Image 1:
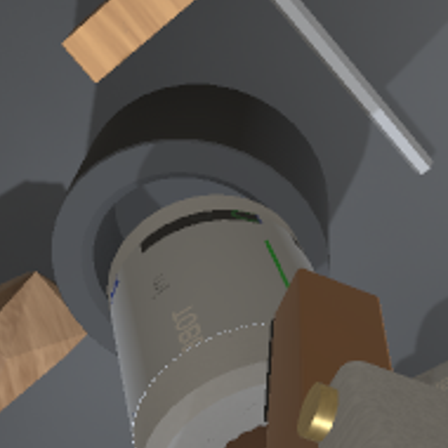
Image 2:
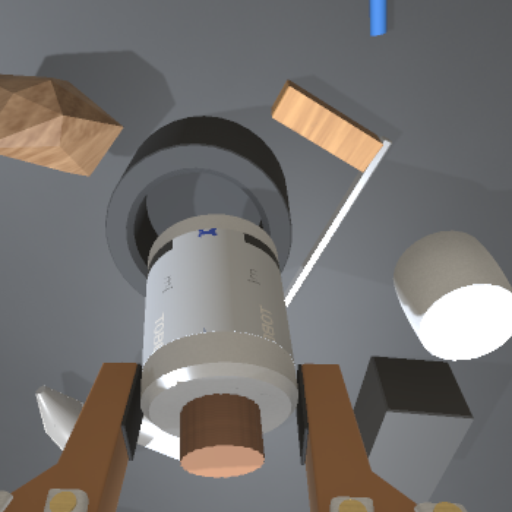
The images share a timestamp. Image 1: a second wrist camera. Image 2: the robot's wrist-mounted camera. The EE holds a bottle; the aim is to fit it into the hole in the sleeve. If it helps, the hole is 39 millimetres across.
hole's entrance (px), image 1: [188, 273]
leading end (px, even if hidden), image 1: [205, 279]
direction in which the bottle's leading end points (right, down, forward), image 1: [-0.23, -0.63, 0.74]
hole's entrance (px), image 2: [197, 240]
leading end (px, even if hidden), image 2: [212, 260]
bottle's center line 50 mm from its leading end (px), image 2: [220, 416]
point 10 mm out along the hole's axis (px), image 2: [194, 256]
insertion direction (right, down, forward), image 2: [0.07, -0.63, 0.78]
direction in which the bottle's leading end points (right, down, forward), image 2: [-0.03, -0.82, 0.57]
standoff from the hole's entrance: 7.3 mm
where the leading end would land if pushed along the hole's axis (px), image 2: [214, 248]
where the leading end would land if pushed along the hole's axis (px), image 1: [209, 258]

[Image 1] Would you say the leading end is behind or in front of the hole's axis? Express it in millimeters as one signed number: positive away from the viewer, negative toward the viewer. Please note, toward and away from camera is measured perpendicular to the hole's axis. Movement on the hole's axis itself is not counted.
-4.4

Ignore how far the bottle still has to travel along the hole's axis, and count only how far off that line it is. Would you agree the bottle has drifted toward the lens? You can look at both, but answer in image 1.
Yes
